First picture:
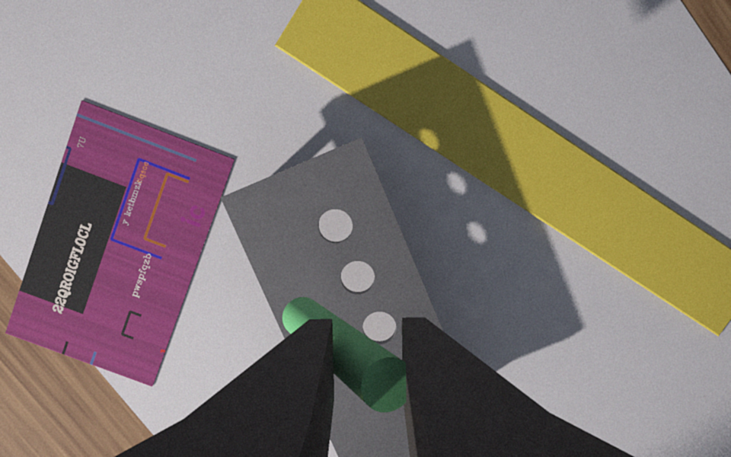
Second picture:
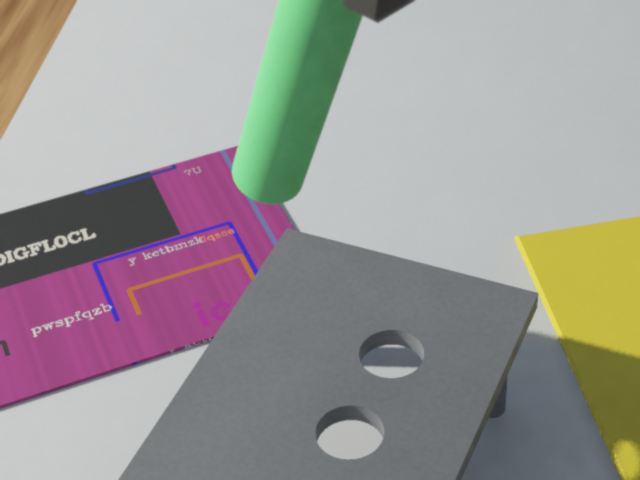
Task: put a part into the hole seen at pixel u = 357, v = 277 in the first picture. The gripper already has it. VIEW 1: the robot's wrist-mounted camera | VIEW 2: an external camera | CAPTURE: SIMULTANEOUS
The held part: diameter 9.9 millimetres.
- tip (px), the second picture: (268, 174)
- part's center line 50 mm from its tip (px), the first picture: (372, 372)
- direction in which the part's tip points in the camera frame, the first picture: [-0.35, -0.09, 0.93]
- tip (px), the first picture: (301, 316)
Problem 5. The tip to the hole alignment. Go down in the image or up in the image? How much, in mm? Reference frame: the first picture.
0 mm
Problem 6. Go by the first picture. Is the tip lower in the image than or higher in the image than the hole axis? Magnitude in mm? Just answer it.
0 mm
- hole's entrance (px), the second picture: (349, 431)
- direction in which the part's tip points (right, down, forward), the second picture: [-0.22, 0.55, 0.80]
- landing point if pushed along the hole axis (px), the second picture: (289, 387)
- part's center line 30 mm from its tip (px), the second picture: (315, 24)
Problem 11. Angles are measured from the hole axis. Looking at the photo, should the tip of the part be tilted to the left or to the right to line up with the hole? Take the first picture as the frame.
To the right.
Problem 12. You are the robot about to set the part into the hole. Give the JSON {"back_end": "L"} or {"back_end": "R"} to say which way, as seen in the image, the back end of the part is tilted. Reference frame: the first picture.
{"back_end": "R"}
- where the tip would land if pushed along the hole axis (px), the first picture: (314, 278)
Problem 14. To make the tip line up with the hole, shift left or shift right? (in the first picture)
right
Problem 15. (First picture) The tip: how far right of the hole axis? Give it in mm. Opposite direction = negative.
-13
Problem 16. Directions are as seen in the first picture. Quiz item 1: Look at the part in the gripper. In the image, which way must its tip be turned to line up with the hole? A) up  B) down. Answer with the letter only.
A
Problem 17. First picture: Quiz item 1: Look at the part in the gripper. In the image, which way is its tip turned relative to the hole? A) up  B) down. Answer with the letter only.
B
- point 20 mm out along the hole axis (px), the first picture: (356, 292)
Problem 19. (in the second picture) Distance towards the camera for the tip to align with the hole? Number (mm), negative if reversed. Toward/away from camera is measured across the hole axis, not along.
10
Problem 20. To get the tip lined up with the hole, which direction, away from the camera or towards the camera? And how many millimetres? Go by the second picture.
towards, 10 mm
